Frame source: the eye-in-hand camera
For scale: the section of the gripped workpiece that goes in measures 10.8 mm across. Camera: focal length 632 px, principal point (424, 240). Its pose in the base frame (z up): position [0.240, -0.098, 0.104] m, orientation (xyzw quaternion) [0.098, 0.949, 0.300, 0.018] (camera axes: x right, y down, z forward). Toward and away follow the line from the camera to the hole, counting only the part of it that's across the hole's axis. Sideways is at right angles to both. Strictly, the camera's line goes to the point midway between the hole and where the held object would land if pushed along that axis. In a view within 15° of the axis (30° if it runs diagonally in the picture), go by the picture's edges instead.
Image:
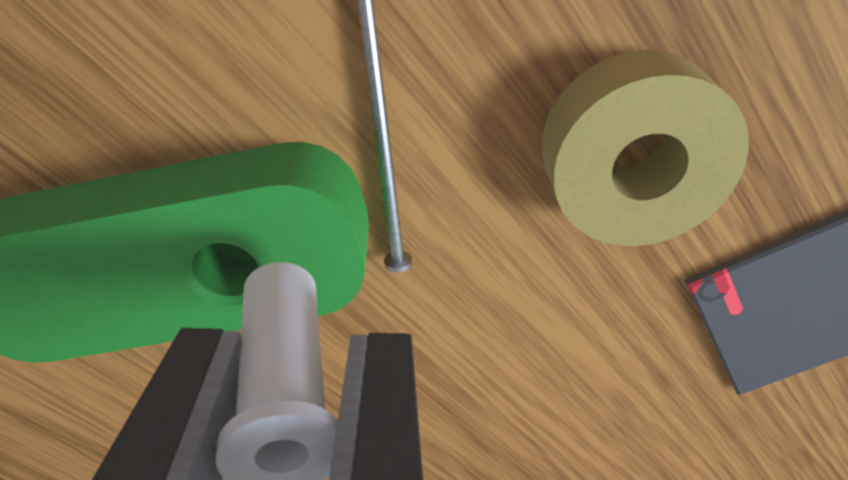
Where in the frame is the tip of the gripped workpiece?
(280, 290)
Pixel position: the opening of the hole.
(224, 274)
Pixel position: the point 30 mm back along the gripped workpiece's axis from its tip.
(281, 455)
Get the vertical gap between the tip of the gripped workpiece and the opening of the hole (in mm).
8.7 mm
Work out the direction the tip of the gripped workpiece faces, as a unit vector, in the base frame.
[0.16, -0.05, -0.99]
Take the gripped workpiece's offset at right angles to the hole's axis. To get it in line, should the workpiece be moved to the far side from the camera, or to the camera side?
To the far side from the camera, 7.5 mm.
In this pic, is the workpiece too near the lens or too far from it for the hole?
Too near
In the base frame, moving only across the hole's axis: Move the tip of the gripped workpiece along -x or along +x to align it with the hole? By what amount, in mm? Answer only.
+x, 11.7 mm
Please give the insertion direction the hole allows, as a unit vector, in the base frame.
[0.00, 0.00, -1.00]
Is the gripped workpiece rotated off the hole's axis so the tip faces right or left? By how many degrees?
left, 9 degrees
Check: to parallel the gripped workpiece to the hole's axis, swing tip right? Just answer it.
yes
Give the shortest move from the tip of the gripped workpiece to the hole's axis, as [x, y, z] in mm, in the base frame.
[11.7, 1.3, 0.0]
